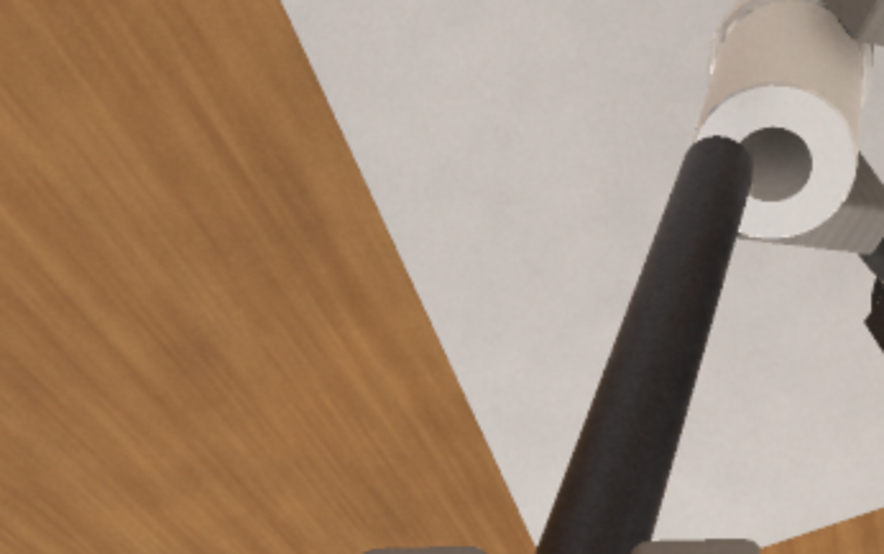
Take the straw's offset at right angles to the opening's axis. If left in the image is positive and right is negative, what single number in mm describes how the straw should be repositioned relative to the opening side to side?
-7.1 mm

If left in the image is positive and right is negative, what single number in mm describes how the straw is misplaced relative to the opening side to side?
+7.1 mm

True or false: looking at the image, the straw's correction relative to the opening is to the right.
True

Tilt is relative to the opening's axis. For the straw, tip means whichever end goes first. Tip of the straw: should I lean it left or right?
Left.

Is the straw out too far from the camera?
No

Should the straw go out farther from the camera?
Yes
